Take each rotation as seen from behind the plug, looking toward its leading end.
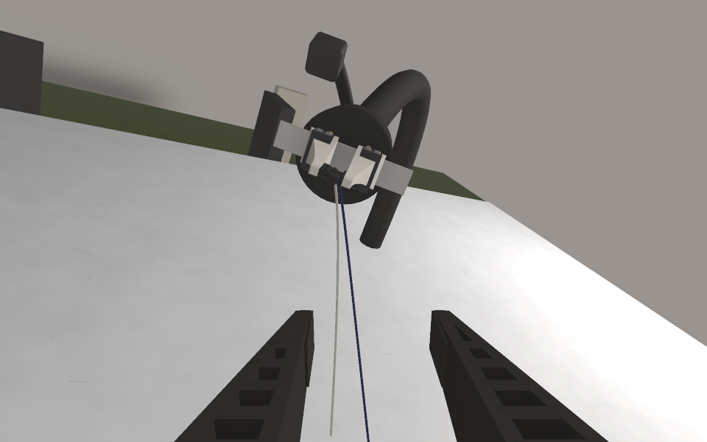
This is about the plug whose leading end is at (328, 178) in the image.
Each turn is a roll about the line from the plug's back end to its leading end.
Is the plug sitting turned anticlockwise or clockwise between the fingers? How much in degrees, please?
anticlockwise, 18°
